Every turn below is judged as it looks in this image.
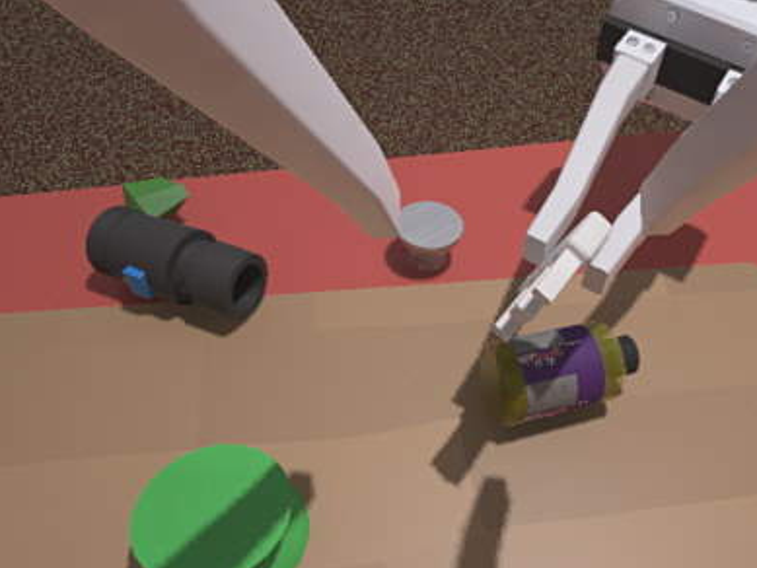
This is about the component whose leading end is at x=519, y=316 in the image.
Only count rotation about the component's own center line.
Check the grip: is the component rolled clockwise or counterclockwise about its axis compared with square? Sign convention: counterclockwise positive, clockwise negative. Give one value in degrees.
-23
